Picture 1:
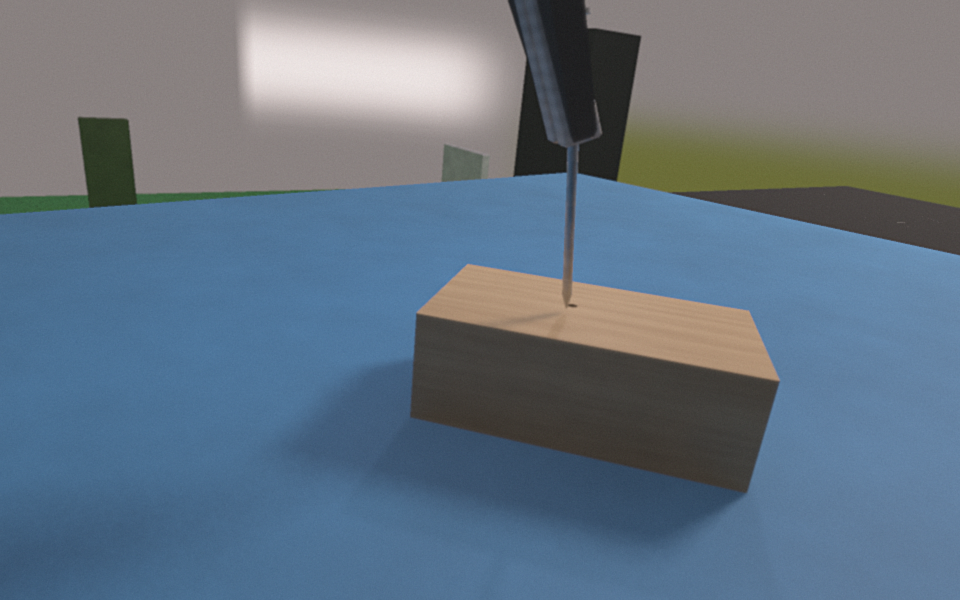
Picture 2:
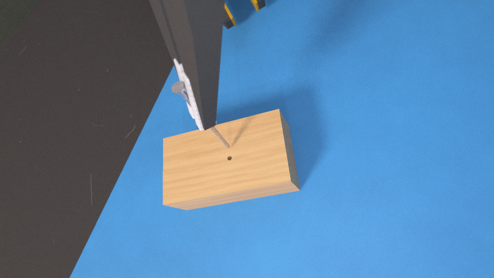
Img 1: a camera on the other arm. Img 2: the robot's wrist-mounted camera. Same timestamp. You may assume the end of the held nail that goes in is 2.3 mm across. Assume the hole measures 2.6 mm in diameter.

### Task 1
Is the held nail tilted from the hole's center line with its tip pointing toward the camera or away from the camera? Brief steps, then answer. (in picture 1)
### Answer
Tip at [566, 308]
30 mm back along its center line: [571, 182]
If it were straight, that would be at [585, 182]
The difference has a component of 0.7 px toward the camera
At about 0.69 px/mm, that's 0.7 / 0.69 = 1.0 mm
Its back end leans asin(1.0 / 30) = 2° that way, so its tip points away from the camera
Answer: Away
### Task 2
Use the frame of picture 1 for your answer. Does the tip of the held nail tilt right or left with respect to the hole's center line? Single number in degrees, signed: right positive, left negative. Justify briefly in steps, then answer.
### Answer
Tip at [566, 308]
30 mm back along its center line: [571, 182]
If it were straight, that would be at [585, 182]
The difference has a component of 13.4 px left
At about 4.54 px/mm, that's 13.4 / 4.54 = 3.0 mm
Its back end leans asin(3.0 / 30) = 6° that way, so its tip points right
Answer: 6
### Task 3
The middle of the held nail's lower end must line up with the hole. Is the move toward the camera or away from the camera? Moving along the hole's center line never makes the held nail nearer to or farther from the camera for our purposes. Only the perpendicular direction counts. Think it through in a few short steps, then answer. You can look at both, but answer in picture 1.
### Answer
Picture 1: tip at [566, 308], hole at [572, 305]
Picture 2: tip at [229, 148], hole at [229, 158]
Let g be the gap along the axis, d the offset away from picture 1's camera, and s the offset to the right in picture 1
s ≈ -1.3 mm
In picture 1 it looks -0.8 mm out along the axis: 0.94 g + 0.34 d = -0.8
In picture 2 it looks 3.2 mm out along the axis: 0.47 g - 0.65 d + 0.6 s = 3.2
Solving: g = 1.1 mm, d = -5.3 mm
Answer: Away
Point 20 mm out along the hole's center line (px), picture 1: [584, 227]
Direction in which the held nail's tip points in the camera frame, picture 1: [0.01, 0.93, 0.36]
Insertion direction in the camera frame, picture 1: [-0.09, 0.93, 0.35]
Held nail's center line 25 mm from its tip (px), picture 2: [214, 130]
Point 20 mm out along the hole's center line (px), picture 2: [214, 147]
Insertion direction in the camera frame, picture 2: [0.34, 0.33, 0.88]
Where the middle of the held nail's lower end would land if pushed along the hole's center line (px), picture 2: [230, 148]
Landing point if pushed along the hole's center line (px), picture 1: [565, 312]
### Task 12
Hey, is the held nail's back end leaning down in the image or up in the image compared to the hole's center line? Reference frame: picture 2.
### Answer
Up
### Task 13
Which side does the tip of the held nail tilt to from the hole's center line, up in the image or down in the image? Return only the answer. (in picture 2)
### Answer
Down
